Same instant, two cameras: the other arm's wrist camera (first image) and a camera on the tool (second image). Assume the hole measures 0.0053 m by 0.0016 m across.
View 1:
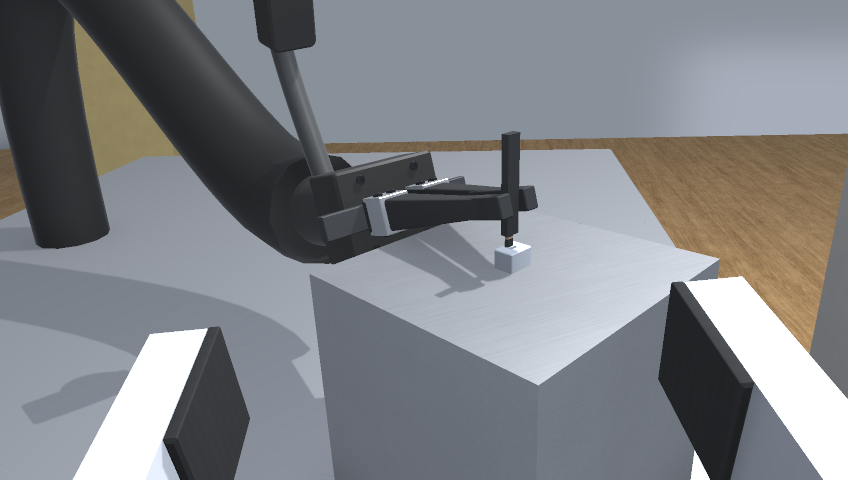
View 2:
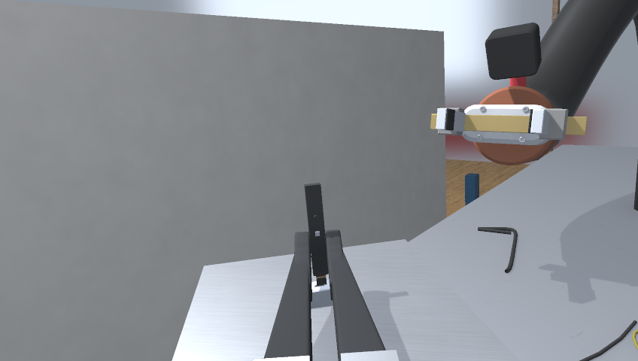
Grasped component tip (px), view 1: [509, 246]
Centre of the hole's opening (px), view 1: [512, 247]
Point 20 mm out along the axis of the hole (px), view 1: [513, 203]
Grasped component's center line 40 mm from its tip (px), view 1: [510, 154]
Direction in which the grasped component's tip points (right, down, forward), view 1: [0.03, 0.93, 0.36]
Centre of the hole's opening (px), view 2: [319, 285]
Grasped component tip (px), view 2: [321, 284]
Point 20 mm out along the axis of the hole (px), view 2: [315, 246]
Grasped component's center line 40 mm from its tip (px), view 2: [314, 203]
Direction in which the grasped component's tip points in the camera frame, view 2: [0.09, 0.97, 0.21]
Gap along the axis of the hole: 0.8 mm
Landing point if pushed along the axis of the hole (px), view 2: [321, 286]
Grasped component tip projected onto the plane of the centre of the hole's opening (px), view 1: [509, 248]
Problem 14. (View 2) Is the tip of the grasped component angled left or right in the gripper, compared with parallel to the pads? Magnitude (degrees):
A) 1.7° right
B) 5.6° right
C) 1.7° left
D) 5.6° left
A
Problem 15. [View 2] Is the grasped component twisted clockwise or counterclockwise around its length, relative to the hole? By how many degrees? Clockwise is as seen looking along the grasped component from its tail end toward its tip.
Can't tell exactly from this view: somewhere between 14.0° clockwise and 14.0° counterclockwise. A closer look or another angle would help.
